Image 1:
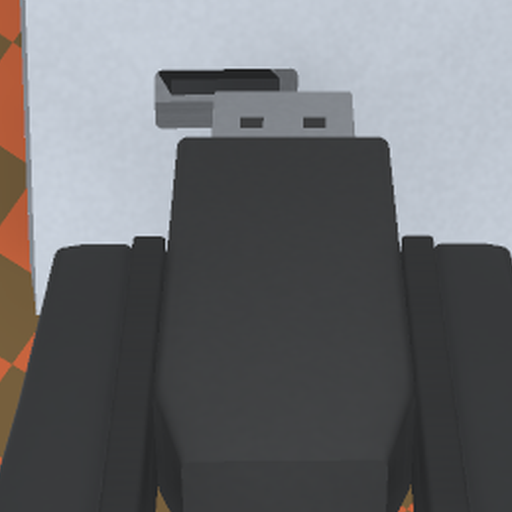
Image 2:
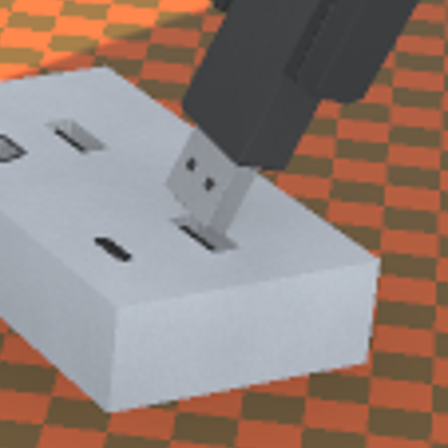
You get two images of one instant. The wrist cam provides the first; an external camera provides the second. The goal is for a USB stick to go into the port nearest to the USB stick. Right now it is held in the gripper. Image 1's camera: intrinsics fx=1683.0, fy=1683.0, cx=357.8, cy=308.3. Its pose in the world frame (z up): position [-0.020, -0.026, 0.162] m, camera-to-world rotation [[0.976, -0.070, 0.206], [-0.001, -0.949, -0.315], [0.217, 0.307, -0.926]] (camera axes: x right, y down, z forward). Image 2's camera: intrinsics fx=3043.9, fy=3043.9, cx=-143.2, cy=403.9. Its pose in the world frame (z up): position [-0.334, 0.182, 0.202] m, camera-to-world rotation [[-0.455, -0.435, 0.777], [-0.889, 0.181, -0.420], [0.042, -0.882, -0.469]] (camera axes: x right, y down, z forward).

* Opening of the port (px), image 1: [226, 98]
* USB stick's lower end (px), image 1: [283, 112]
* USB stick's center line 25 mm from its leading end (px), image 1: [283, 274]
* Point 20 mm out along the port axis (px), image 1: [264, 148]
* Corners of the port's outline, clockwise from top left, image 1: [154, 70], [298, 68], [297, 125], [155, 128]
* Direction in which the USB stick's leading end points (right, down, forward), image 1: [-0.04, -0.59, 0.81]
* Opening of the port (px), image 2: [204, 233]
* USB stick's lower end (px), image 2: [194, 208]
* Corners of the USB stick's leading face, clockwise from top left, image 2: [163, 185], [185, 188], [227, 232], [204, 229]
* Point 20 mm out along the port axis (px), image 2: [217, 106]
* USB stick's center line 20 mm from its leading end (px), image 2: [254, 93]
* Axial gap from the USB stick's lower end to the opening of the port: 1.7 mm
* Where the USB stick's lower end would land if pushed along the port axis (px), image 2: [193, 219]
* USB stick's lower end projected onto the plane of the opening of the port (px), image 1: [279, 108]
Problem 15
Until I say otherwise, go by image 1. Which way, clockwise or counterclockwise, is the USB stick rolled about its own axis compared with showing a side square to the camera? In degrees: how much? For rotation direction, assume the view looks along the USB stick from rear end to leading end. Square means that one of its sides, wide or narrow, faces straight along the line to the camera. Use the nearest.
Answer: 0 deg
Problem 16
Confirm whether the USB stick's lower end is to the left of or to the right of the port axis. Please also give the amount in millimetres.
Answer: 4.7 mm right
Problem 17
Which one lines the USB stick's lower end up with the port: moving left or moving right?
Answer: Left
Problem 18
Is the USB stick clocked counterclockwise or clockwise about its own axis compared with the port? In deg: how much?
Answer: 2 deg counterclockwise
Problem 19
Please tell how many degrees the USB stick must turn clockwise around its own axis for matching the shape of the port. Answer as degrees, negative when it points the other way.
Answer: +2
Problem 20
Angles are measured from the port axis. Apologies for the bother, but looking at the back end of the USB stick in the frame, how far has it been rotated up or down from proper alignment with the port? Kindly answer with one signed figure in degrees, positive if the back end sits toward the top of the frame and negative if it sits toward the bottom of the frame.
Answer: -17°
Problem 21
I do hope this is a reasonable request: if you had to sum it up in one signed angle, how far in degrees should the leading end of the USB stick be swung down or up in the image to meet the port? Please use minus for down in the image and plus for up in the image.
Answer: -17°
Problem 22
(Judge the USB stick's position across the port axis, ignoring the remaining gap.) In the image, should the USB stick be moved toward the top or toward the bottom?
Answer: Top
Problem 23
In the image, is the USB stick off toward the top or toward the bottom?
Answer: Bottom
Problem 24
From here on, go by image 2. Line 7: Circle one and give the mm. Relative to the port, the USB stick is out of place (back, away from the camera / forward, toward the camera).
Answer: Back, away from the camera, 4.5 mm
